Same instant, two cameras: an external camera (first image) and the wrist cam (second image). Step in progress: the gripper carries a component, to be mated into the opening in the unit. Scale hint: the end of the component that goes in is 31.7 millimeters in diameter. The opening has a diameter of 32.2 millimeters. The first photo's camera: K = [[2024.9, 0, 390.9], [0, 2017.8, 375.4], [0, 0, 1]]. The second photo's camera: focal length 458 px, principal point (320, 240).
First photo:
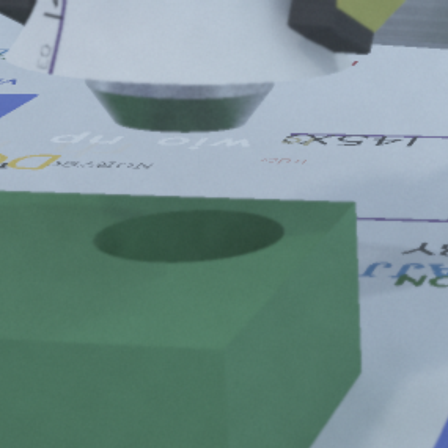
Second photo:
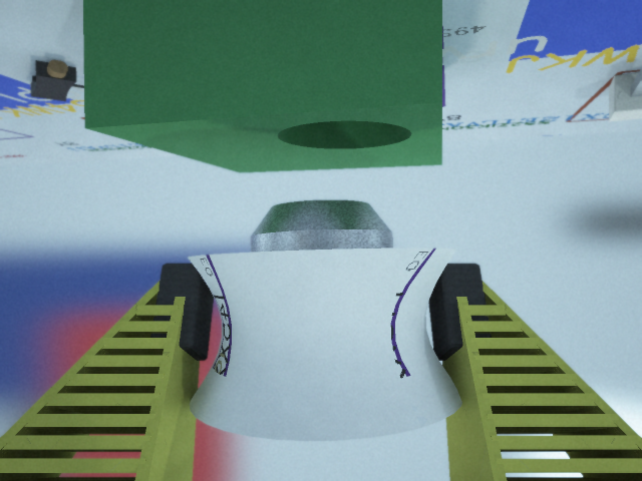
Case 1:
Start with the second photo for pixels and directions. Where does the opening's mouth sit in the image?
(344, 136)
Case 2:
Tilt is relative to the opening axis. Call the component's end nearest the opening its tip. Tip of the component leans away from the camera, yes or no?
Yes
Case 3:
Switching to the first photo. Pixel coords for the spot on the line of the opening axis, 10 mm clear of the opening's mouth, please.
(185, 177)
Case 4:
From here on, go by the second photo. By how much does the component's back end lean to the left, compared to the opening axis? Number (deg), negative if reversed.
-2
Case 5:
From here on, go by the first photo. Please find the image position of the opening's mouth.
(189, 235)
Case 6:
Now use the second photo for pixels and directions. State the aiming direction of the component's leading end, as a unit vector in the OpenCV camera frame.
[-0.03, -1.00, 0.06]
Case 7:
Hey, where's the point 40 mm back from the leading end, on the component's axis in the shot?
(325, 387)
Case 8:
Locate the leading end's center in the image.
(320, 207)
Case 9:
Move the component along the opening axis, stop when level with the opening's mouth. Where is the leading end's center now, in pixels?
(320, 129)
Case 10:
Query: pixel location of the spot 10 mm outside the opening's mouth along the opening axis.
(344, 178)
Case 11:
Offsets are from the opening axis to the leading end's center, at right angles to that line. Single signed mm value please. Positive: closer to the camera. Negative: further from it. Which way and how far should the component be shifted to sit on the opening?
-8.1
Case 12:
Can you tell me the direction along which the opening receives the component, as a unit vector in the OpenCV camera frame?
[0.00, -1.00, -0.02]
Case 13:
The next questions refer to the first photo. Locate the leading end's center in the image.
(180, 121)
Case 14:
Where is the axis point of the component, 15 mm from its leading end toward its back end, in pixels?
(180, 32)
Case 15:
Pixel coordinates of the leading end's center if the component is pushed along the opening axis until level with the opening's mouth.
(186, 219)
